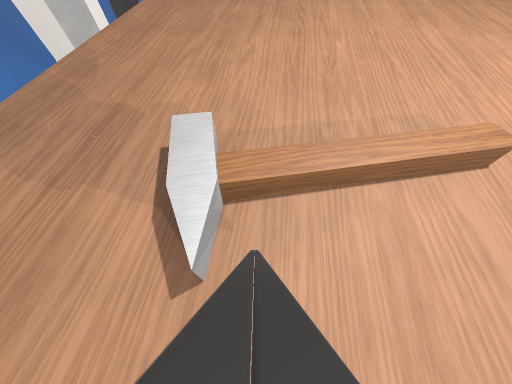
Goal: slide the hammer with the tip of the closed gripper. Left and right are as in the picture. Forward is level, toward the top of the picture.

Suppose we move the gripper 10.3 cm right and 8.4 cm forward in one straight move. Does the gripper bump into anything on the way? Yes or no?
Yes

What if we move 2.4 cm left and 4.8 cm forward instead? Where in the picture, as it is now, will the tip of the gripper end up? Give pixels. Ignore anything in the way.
(221, 186)

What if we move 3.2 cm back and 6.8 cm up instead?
(256, 310)
